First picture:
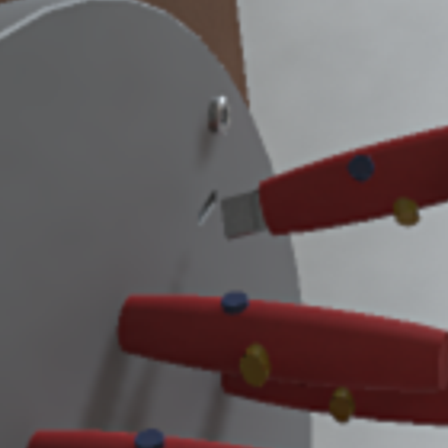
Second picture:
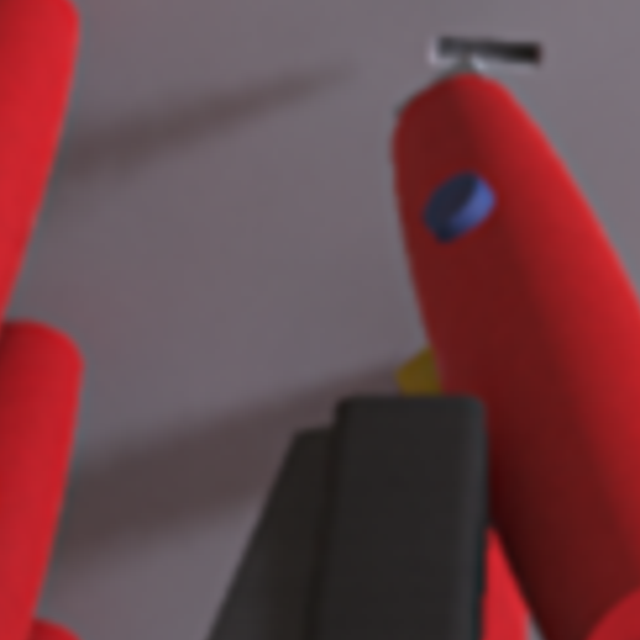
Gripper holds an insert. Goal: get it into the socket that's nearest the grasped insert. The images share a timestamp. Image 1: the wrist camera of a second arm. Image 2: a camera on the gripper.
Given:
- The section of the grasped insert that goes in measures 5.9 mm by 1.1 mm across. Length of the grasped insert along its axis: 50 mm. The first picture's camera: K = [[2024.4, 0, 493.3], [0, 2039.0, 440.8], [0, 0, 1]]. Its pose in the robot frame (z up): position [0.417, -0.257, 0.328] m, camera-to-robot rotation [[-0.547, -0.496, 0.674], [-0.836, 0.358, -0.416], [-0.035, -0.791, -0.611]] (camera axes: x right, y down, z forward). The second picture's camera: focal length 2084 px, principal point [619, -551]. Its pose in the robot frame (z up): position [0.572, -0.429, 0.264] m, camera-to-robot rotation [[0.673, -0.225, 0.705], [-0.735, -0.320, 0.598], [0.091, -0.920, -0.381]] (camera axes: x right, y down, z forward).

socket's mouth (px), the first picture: [207, 207]
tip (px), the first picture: [223, 219]
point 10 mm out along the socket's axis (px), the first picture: [273, 214]
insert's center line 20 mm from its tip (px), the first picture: [358, 186]
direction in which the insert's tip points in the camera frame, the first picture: [-0.96, 0.22, 0.16]
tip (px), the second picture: [435, 85]
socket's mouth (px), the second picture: [486, 53]
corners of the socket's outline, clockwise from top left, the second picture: [436, 40], [538, 47], [536, 67], [435, 60]
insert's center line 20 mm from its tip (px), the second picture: [505, 257]
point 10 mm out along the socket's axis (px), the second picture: [478, 164]
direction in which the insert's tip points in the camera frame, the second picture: [-0.27, -0.16, 0.95]
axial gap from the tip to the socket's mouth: 3.6 mm
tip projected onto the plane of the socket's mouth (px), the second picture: [440, 47]
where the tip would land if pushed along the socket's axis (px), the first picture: [199, 217]

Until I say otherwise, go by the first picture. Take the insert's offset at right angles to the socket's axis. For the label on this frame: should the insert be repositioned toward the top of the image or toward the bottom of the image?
Top

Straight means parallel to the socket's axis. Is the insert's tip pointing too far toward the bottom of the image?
Yes

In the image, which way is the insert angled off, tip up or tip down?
Tip down

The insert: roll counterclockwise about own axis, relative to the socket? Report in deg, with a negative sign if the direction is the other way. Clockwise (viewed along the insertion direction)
37

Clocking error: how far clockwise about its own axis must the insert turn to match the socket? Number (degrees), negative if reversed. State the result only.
37

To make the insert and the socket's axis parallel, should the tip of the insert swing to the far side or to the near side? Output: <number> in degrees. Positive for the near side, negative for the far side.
-5

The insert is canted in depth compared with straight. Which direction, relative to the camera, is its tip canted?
Toward the camera

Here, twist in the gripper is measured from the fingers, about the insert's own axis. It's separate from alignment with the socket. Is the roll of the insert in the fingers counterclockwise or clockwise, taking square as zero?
counterclockwise

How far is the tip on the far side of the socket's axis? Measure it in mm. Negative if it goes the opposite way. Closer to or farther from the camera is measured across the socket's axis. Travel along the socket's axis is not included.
-2.6

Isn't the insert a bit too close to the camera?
Yes

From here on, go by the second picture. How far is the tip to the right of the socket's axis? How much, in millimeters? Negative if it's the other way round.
-3.0

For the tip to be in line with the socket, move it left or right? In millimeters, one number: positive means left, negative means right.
-3.0

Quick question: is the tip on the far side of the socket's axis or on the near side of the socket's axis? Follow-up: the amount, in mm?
0.2 mm to the near side

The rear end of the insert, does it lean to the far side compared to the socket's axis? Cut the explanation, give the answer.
no

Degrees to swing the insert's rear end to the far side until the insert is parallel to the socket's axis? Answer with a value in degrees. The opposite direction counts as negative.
14
